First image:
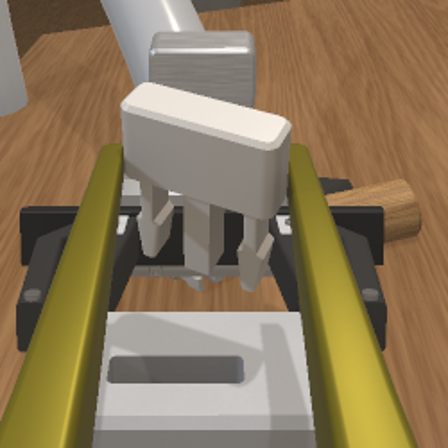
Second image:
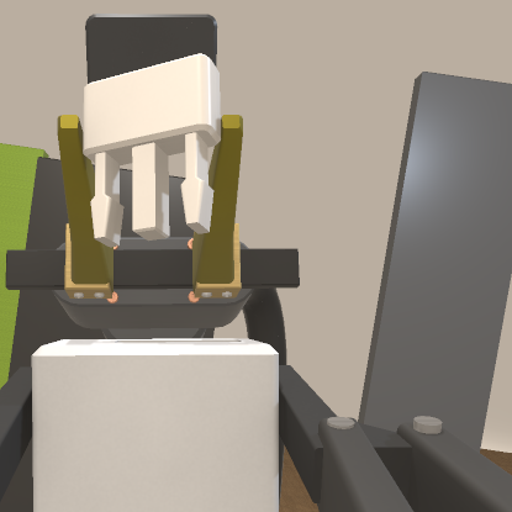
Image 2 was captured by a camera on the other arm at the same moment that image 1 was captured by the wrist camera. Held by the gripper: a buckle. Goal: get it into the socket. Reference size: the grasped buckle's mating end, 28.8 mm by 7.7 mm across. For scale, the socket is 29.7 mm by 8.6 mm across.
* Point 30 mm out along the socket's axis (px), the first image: (174, 250)
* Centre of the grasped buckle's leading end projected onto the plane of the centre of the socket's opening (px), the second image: (151, 342)
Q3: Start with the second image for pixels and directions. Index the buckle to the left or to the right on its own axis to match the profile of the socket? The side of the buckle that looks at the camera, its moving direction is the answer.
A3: Right
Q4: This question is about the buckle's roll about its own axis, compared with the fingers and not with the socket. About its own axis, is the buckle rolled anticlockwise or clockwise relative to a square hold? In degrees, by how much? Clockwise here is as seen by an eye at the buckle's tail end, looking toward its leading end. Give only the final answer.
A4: 24.8 degrees clockwise
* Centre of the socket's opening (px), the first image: (176, 369)
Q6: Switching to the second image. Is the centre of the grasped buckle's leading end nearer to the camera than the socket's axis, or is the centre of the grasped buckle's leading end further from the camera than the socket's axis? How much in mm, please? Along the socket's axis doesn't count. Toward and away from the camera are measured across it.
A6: 4.6 mm nearer
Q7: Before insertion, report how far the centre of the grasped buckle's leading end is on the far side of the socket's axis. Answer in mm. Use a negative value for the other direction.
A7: -4.6
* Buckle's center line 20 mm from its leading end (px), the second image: (150, 153)
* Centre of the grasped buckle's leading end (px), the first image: (204, 260)
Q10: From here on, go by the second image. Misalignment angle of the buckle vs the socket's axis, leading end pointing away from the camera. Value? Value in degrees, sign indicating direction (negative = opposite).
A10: -11.6
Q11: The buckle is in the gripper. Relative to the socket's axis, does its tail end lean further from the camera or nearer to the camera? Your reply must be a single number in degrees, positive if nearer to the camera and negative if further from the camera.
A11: -11.6
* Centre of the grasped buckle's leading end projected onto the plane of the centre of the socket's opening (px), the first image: (204, 354)
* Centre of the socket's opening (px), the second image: (178, 341)
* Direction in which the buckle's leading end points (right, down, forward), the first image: [0.00, 0.87, 0.50]
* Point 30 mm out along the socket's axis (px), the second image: (177, 214)
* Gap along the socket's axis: 24.5 mm
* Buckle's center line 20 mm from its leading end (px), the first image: (204, 188)
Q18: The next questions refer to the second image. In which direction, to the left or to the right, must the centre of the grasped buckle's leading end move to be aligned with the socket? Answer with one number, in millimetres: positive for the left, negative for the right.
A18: -6.2
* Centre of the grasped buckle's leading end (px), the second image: (151, 235)
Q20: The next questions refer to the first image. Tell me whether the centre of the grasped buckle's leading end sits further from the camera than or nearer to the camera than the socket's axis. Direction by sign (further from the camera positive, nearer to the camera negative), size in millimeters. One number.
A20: 4.4
